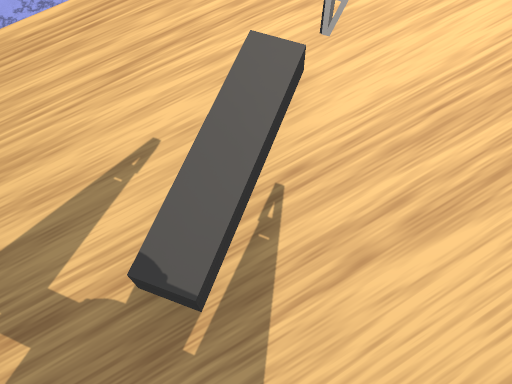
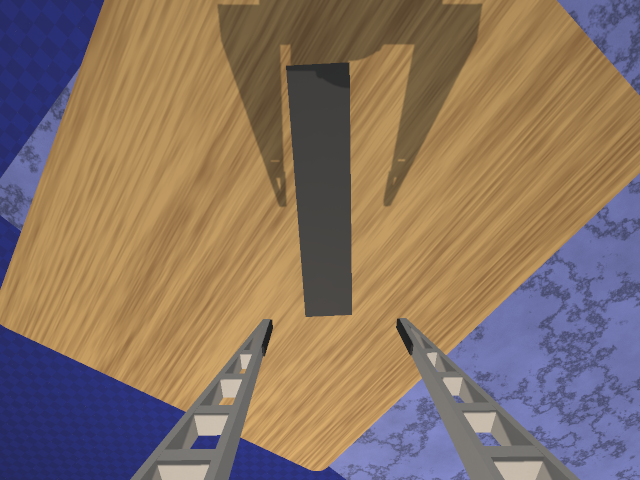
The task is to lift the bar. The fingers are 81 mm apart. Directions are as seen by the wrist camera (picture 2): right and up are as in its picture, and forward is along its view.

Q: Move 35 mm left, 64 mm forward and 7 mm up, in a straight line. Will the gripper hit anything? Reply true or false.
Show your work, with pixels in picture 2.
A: Path of the gripper's tip: (334, 323) to (293, 291)
Height above the table: 81 mm to 17 mm
After 61 mm, a finger hits the bar at (345, 291).
Answer: true
